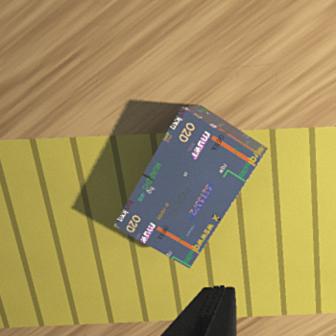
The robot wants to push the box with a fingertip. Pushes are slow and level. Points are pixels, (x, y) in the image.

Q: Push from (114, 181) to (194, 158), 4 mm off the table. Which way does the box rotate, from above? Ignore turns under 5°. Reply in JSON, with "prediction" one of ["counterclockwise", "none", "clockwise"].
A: {"prediction": "clockwise"}
